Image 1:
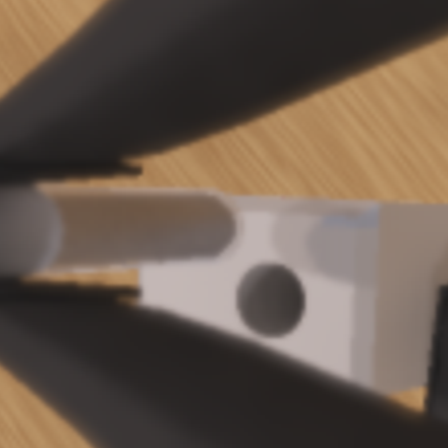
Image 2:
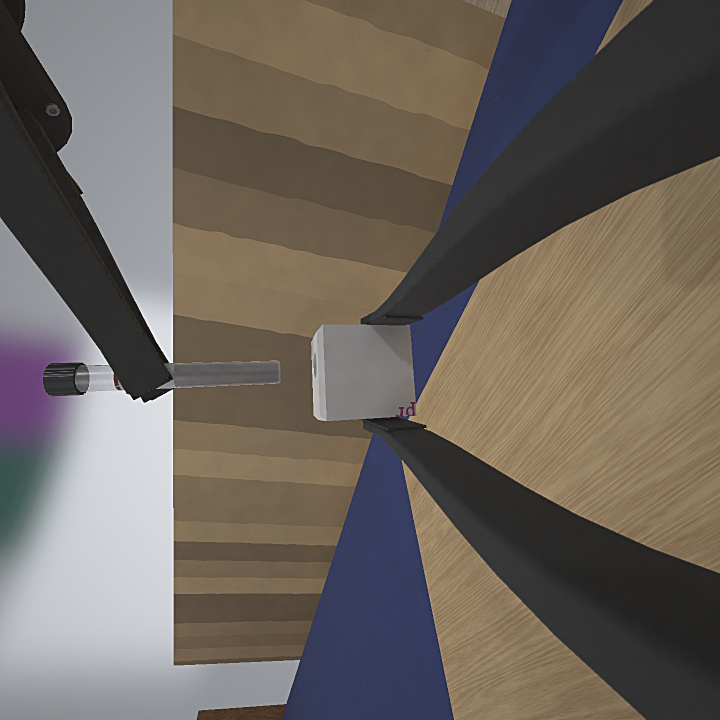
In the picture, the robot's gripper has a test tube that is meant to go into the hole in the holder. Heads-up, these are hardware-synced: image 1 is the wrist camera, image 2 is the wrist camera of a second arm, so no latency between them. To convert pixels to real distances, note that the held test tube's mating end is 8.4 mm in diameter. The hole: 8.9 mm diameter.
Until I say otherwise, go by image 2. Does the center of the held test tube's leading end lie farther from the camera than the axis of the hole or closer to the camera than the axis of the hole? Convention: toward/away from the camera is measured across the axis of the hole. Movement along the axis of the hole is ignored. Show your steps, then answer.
Image 2: tip at (280, 372), hole at (315, 364)
Image 1: tip at (213, 226), hole at (270, 300)
Let g be the gap along the axis, d the offset away from image 2's camera, and s the offset downward in image 2
s ≈ 2.2 mm
In image 2 it looks 12.5 mm out along the axis: 0.99 g + 0.11 d = 12.5
In image 1 it looks -8.6 mm across the axis (down is positive): -0.96 d - 0.28 s = -8.6
Solving: g = 11.7 mm, d = 8.3 mm
Answer: Farther

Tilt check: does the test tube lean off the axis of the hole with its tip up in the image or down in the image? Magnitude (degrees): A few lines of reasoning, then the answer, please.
Tip at (280, 372)
50 mm back along its center line: (123, 377)
If it were straight, that would be at (124, 376)
The difference has a component of 1.1 px down in the image
At about 3.05 px/mm, that's 1.1 / 3.05 = 0.4 mm
Its tail end leans asin(0.4 / 50) = 0° that way
Answer: 0°
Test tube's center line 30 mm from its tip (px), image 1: (52, 230)
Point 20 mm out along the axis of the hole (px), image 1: (180, 307)
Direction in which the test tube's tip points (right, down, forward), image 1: [0.66, 0.01, 0.75]
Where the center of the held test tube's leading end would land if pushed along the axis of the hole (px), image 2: (312, 371)
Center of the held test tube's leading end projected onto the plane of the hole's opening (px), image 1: (264, 226)
